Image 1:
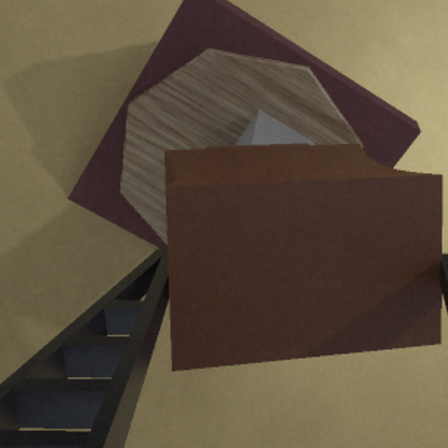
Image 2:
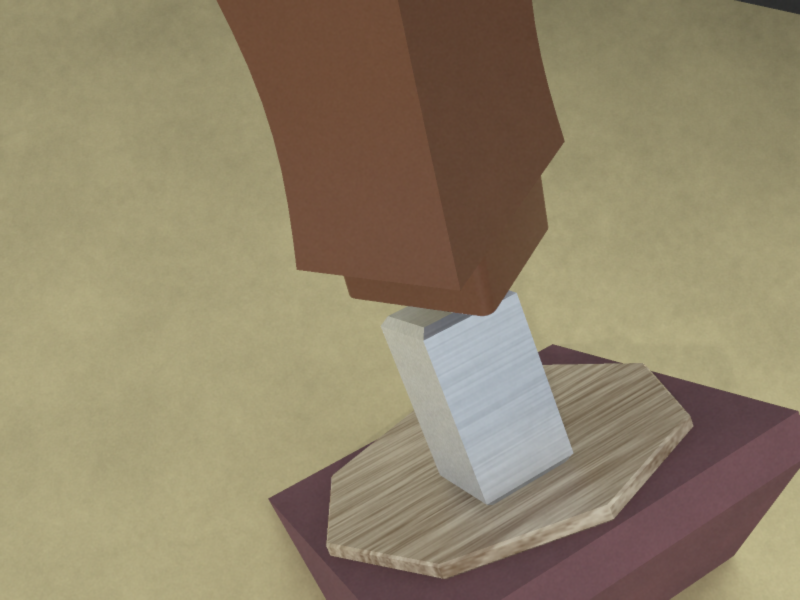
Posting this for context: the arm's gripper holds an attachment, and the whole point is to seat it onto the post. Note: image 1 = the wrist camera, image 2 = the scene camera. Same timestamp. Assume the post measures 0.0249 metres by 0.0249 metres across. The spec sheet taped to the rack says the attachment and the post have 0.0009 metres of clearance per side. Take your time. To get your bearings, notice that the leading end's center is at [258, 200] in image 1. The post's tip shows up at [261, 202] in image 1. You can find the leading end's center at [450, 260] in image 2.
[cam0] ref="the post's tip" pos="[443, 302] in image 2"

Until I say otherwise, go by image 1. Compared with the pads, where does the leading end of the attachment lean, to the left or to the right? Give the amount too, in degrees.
Left, 12°
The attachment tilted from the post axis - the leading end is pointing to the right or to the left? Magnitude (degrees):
Left, 9°
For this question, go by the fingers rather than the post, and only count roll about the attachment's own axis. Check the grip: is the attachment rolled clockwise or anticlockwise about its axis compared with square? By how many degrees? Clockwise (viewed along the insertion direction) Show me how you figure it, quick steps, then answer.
Across its leading end, its midline runs from [202, 203] to [313, 197]
Square in the fingers, that would run from [202, 201] to [313, 199]
So it's rolled about 2° anticlockwise
Answer: Anticlockwise, 2°
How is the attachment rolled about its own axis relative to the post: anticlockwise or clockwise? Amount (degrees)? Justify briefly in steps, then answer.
Across its leading end, its midline runs from [202, 203] to [313, 197]
Matched to the post, that would run from [210, 172] to [305, 226]
So it's rolled about 32° anticlockwise
Answer: Anticlockwise, 32°
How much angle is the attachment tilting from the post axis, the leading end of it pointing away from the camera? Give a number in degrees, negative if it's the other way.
+19
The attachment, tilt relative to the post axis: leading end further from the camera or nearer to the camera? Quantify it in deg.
Further, 19°
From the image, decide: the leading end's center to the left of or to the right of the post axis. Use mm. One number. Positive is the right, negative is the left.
-0.9
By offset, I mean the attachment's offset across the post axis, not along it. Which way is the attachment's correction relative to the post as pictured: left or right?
Right
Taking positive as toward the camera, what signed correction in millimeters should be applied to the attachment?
-5.7 mm
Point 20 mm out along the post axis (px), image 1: [256, 232]
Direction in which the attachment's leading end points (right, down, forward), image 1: [-0.22, -0.11, 0.97]
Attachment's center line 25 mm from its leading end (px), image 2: [428, 163]
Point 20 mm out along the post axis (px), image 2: [413, 223]
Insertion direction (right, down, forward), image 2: [0.35, 0.90, 0.25]
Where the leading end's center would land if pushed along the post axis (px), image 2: [464, 298]
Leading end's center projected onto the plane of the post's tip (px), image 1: [261, 186]
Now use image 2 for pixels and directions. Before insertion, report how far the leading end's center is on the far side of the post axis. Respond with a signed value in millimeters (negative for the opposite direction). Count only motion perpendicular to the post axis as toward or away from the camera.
-3.3
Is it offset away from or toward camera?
Toward
